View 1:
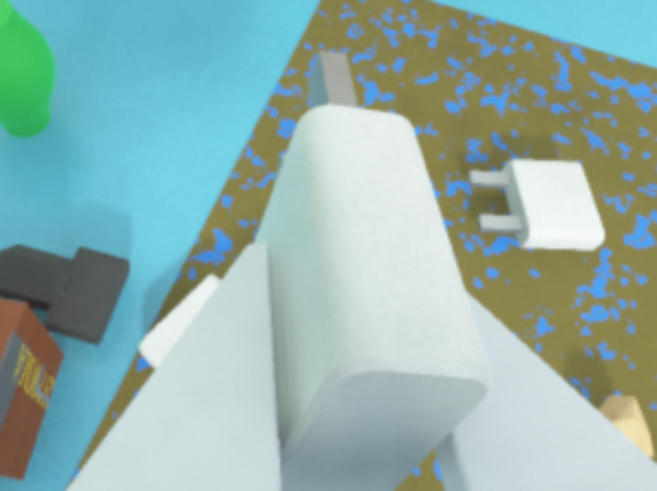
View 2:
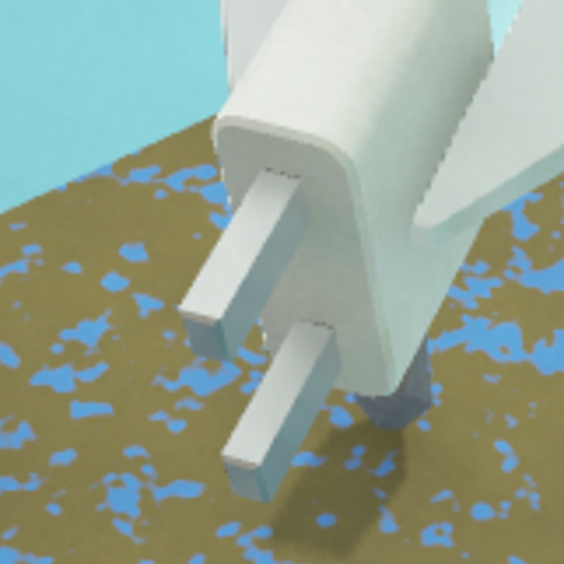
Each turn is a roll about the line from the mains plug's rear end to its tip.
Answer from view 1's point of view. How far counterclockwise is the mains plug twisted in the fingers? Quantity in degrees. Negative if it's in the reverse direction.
-12
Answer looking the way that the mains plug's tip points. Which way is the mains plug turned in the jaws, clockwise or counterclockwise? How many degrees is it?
12 degrees clockwise
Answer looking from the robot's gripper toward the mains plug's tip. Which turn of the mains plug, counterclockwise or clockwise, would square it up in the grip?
Counterclockwise
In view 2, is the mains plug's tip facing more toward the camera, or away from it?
Toward
